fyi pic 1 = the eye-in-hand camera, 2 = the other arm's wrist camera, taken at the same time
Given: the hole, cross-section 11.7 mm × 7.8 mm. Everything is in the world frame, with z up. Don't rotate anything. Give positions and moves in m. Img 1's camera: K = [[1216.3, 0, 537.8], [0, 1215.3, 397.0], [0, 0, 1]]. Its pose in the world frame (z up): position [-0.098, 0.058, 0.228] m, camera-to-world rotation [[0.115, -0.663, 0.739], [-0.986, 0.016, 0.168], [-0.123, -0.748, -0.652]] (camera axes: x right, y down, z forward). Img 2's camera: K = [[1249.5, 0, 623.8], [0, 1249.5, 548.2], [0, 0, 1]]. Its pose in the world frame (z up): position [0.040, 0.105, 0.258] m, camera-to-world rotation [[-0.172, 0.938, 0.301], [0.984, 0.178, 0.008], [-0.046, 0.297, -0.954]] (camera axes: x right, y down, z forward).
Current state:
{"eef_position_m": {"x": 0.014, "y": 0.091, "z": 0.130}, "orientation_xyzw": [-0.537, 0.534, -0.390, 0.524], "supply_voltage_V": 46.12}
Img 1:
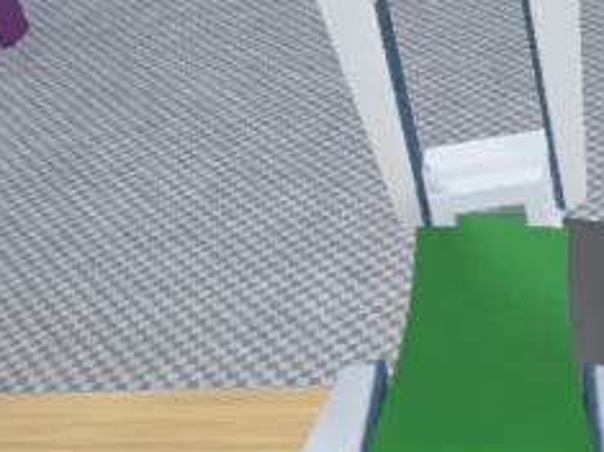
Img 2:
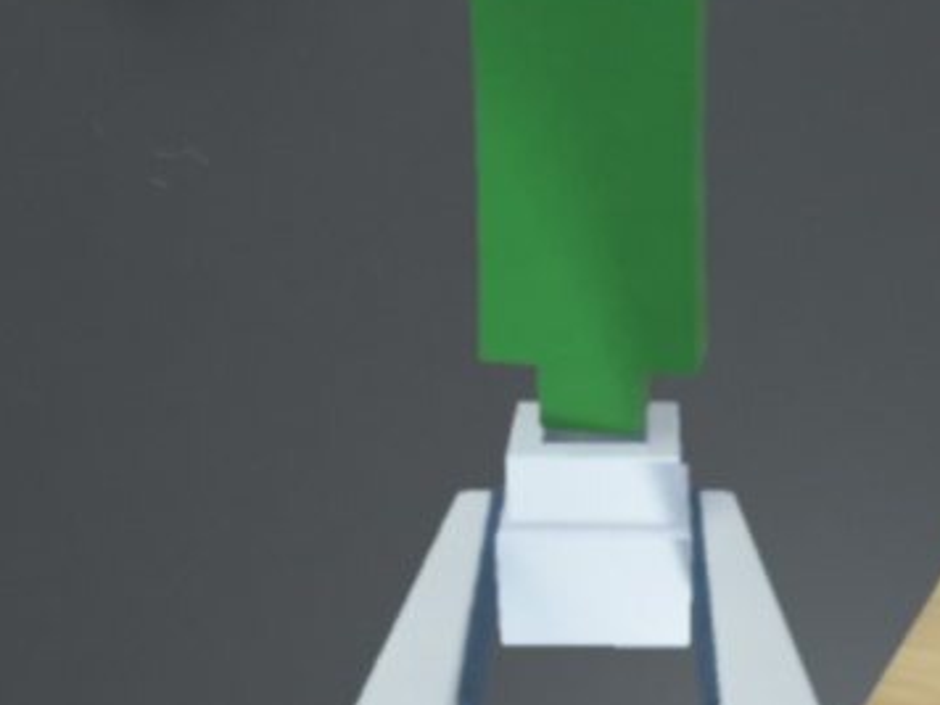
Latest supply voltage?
46.12 V
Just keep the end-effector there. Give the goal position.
{"x": 0.014, "y": 0.091, "z": 0.130}
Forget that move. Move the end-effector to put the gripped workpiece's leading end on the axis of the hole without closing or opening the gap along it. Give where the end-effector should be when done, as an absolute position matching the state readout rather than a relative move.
{"x": 0.014, "y": 0.091, "z": 0.130}
